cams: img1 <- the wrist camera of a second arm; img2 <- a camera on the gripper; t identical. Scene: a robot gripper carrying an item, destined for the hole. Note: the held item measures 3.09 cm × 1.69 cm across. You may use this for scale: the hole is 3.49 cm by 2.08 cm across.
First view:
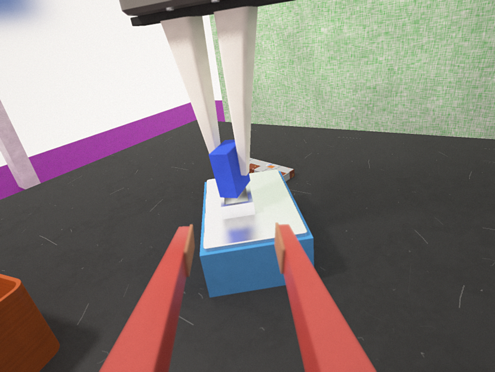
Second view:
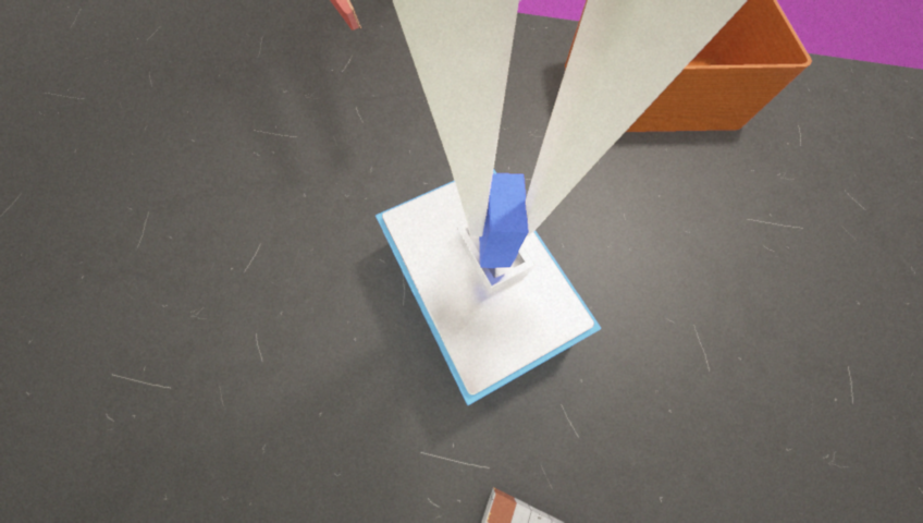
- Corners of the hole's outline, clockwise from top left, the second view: (464,228), (495,214), (526,262), (494,278)
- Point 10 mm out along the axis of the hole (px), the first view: (233,183)
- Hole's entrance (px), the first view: (235,193)
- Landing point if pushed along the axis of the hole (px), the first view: (236,193)
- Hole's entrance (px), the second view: (494,245)

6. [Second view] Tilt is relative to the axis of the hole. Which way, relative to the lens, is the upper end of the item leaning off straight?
Away from the lens

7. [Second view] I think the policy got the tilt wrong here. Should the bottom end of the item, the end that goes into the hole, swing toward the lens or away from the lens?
away

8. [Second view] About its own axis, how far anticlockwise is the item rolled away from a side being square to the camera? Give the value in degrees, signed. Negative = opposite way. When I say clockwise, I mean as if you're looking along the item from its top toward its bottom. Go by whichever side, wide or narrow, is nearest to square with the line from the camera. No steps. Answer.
+19
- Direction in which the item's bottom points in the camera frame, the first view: [0.19, 0.87, 0.46]

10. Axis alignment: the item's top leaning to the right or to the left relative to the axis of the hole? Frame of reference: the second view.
Right

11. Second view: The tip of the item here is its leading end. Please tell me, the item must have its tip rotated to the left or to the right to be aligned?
To the right.

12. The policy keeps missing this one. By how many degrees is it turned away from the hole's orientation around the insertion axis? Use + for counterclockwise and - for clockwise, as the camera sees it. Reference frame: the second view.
-28°

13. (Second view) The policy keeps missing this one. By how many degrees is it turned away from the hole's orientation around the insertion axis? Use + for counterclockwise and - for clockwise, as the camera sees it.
-28°
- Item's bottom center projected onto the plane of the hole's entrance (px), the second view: (493,245)
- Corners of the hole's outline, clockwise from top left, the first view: (223,186), (245,183), (248,200), (224,204)
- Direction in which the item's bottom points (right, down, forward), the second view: [-0.06, 0.40, 0.91]
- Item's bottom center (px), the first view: (235,189)
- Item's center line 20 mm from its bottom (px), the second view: (499,225)
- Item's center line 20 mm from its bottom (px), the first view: (231,169)
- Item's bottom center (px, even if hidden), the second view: (493,242)
